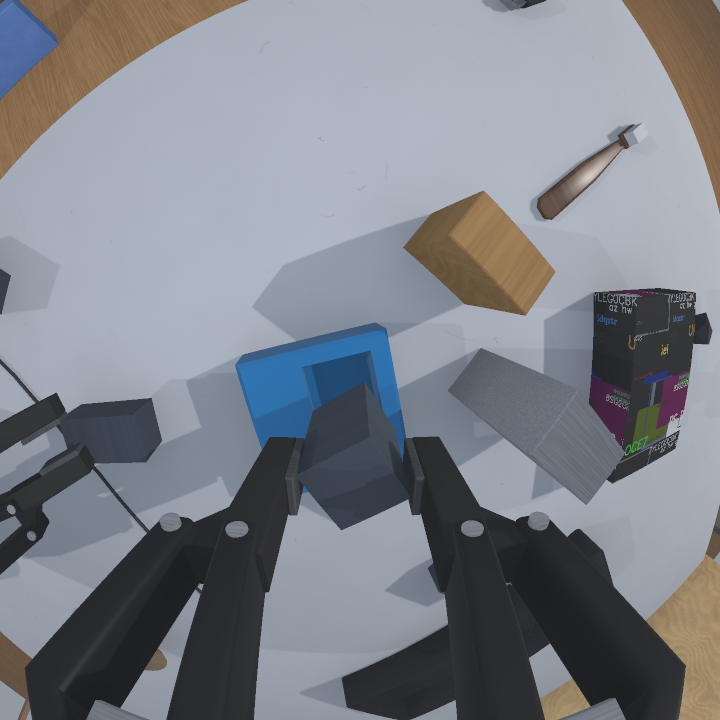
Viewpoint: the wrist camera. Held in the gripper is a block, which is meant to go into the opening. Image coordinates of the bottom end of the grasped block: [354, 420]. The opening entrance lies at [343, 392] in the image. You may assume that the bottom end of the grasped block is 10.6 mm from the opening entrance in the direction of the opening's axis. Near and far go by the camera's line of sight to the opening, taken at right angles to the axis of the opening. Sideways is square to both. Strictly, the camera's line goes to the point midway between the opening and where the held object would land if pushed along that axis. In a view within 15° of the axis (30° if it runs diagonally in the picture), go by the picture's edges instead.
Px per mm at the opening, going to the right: 2.4
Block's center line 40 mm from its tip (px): [354, 477]
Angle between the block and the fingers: 0°
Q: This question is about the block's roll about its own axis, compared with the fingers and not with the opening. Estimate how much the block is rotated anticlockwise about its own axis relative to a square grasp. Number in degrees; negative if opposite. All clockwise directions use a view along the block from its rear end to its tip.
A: 31
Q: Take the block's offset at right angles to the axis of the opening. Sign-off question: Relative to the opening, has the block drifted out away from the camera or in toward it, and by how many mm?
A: Out away from the camera, 8.6 mm
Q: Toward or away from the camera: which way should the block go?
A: Toward the camera
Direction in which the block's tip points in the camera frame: [-0.01, -0.25, 0.97]
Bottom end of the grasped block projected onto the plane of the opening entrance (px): [350, 410]
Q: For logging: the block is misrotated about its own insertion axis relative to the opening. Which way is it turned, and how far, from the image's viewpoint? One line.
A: counterclockwise 19 degrees
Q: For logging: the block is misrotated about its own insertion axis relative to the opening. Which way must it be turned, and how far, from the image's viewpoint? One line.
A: clockwise 19 degrees
